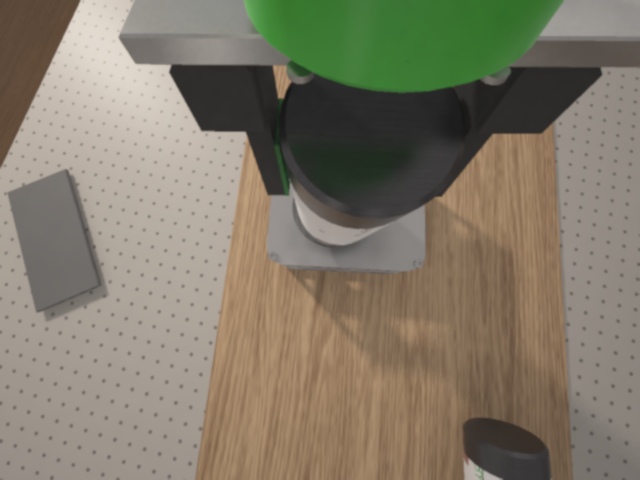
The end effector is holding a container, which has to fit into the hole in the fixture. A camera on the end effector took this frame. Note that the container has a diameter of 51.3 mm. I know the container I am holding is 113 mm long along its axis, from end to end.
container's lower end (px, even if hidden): (336, 209)
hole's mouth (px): (332, 207)
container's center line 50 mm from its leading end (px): (345, 188)
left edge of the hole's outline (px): (292, 203)
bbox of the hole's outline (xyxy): [292, 169, 373, 247]
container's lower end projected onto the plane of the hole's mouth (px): (335, 213)
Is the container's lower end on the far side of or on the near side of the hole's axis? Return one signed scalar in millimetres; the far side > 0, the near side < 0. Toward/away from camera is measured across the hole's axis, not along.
-4.7
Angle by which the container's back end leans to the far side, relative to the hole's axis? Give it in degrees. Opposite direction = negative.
-4
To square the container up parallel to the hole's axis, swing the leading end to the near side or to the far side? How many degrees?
near side, 4°
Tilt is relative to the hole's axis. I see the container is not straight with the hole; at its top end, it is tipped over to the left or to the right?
It is tipped to the right.
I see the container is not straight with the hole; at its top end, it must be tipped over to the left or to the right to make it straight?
It must be tipped to the left.
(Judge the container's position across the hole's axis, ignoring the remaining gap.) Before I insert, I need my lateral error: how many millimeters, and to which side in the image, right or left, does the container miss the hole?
2.8 mm, right
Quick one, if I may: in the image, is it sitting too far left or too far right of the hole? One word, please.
right
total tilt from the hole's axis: 5°
